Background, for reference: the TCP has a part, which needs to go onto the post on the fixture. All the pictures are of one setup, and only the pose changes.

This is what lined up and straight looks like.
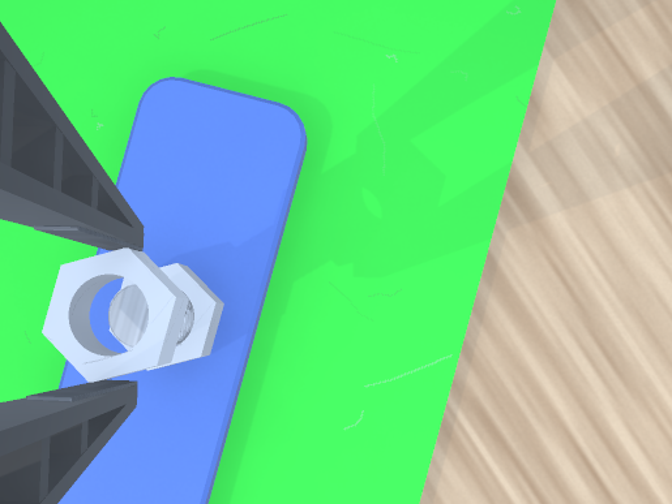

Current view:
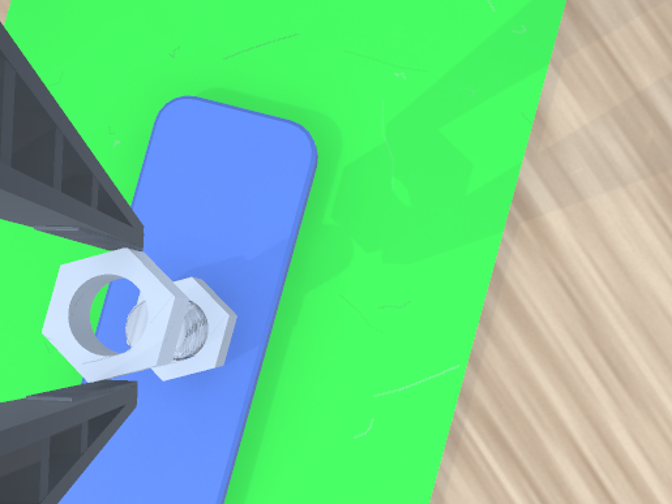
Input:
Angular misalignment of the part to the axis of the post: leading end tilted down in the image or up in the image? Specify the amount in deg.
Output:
0°
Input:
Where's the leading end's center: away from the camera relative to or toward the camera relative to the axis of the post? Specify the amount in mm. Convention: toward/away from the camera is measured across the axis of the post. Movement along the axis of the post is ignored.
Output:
away, 1 mm
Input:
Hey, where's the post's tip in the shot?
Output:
(155, 329)
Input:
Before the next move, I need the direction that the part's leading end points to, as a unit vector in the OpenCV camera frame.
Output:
[0.10, 0.04, 0.99]

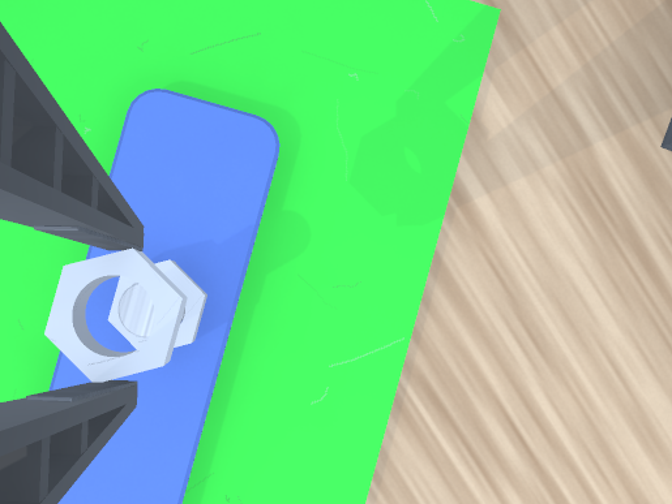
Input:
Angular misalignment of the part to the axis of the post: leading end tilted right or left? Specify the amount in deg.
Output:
0°
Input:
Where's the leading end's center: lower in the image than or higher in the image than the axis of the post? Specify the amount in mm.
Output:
0 mm
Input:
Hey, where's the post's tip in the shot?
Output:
(146, 309)
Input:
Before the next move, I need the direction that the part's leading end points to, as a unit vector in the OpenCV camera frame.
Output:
[-0.05, 0.00, 1.00]

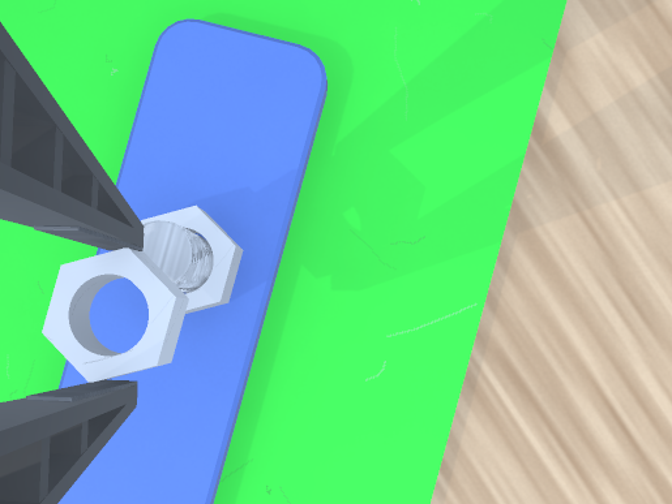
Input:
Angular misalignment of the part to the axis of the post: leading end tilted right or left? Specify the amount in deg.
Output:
0°
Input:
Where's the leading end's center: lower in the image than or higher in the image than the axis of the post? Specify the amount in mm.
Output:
lower, 11 mm
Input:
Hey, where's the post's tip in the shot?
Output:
(158, 253)
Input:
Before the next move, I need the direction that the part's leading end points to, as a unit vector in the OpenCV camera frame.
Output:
[0.08, 0.04, 1.00]

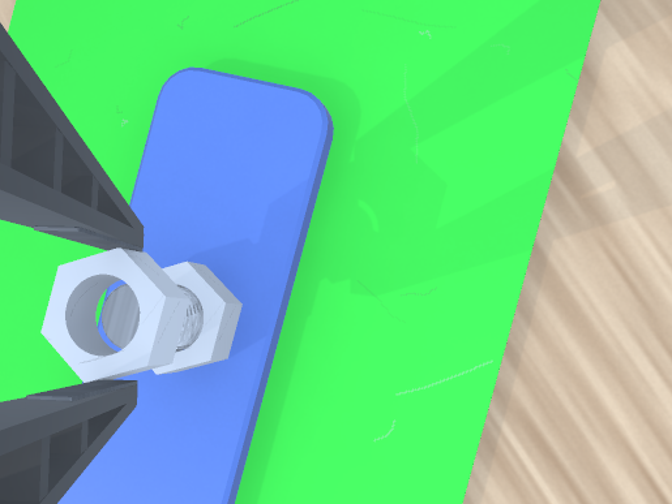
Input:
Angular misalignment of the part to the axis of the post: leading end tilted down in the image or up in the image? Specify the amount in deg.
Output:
0°
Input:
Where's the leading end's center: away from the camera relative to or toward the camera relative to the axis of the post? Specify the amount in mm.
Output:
0 mm
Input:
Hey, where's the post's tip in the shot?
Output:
(131, 316)
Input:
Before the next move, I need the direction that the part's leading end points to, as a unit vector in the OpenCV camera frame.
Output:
[0.25, 0.05, 0.97]

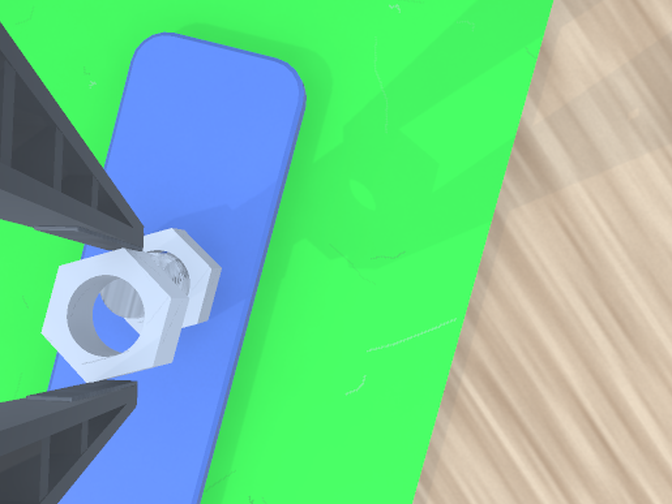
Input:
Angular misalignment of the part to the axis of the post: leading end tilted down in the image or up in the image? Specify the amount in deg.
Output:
down, 3°
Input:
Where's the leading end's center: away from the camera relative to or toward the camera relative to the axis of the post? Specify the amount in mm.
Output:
0 mm
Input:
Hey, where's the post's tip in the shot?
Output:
(130, 285)
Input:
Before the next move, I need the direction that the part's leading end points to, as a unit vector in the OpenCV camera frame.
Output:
[0.16, 0.02, 0.99]

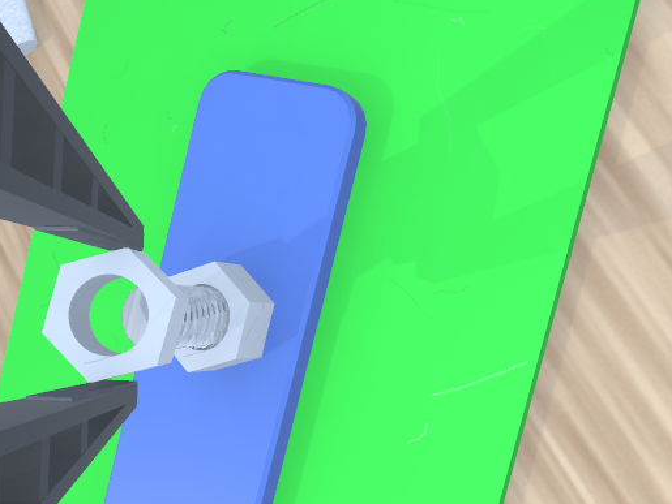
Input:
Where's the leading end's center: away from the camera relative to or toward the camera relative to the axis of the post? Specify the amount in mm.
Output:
0 mm
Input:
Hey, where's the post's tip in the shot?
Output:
(147, 316)
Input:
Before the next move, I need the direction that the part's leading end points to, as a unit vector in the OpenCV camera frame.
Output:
[0.08, 0.04, 1.00]

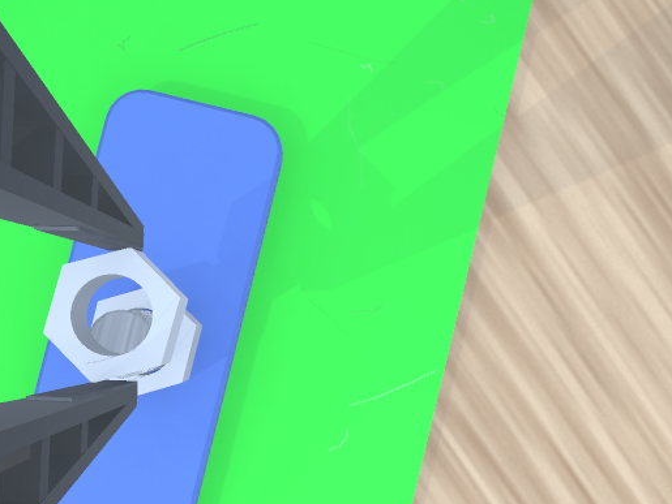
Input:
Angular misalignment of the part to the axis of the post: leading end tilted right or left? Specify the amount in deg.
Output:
0°
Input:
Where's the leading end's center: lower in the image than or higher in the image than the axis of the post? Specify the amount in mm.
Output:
higher, 5 mm
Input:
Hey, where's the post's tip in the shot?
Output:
(120, 344)
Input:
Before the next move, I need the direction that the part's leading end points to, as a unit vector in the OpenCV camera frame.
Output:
[0.00, 0.04, 1.00]
